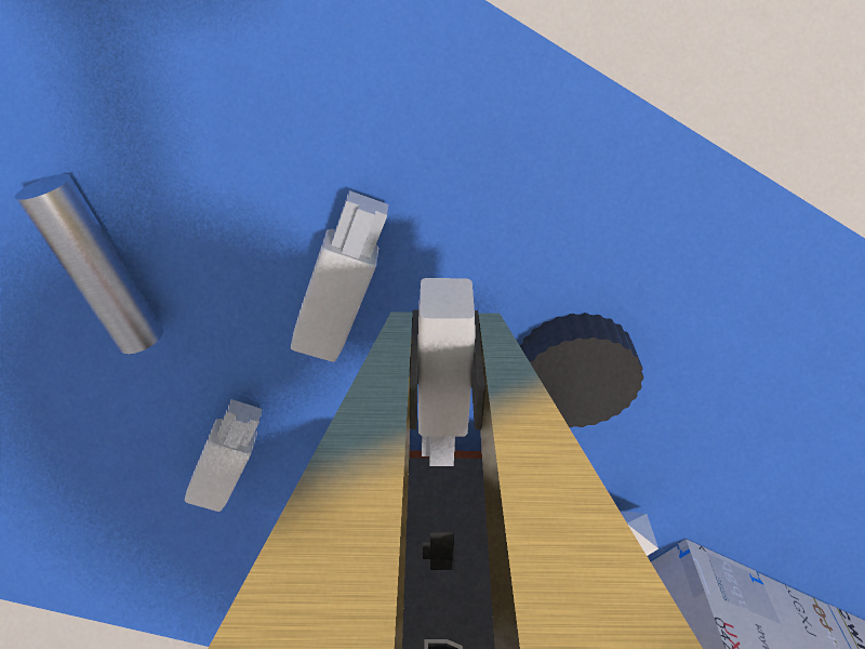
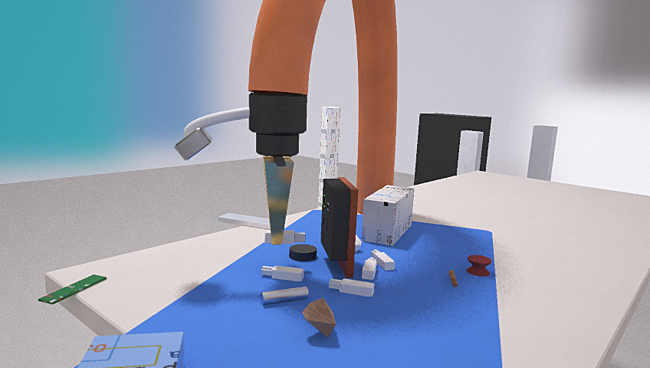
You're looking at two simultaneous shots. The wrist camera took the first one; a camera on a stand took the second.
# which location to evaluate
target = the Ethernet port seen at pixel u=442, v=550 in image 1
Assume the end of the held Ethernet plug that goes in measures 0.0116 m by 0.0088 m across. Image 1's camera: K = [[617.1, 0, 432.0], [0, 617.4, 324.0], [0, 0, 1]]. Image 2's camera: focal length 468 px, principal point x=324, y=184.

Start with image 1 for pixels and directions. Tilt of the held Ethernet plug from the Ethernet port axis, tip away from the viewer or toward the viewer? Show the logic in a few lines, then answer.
If it were straight, the held Ethernet plug would be seen about 40° from end-on
It's seen about 39° from end-on
Its rear end leans 40 - 39 = 1° toward the viewer, so its tip points away from the viewer
Answer: away
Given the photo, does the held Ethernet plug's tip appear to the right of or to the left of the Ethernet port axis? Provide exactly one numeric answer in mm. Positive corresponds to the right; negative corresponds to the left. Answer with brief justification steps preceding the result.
Tip at x=441, y=450, Ethernet port at x=442, y=550
Gap along the axis ≈ 30.3 mm
Pushed straight in, it lands at x=439, y=513
Its miss has a component of 4.6 px to the left
Scale that way ≈ 3.27 px/mm
Offset = 4.6 / 3.27 = 1.4 mm
Answer: -1.4
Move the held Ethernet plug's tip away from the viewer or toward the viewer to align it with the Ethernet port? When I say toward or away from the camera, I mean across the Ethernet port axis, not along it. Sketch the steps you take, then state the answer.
Image 1: tip at x=441, y=450, Ethernet port at x=442, y=550
Image 2: tip at x=304, y=237, Ethernet port at x=326, y=228
Let g be the gap along the axis, d the offset away from image 1's camera, and s the offset to the right in image 1
s ≈ -1.4 mm
In image 1 it looks 26.8 mm out along the axis: 0.53 g + 0.85 d + 0.01 s = 26.8
In image 2 it looks 30.3 mm out along the axis: 0.98 g + 0.06 d + 0.17 s = 30.3
Solving: g = 30.4 mm, d = 12.6 mm
Answer: toward
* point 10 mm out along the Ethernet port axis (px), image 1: x=443, y=531
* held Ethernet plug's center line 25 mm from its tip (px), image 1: x=443, y=388
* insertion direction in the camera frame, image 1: [-0.01, 0.79, 0.62]
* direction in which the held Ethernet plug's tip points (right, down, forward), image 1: [-0.01, 0.77, 0.64]
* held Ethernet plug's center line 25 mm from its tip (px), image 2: x=286, y=237
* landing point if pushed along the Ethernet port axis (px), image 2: x=326, y=237
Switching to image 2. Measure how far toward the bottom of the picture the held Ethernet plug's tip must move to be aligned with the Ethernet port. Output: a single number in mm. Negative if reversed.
-12.5
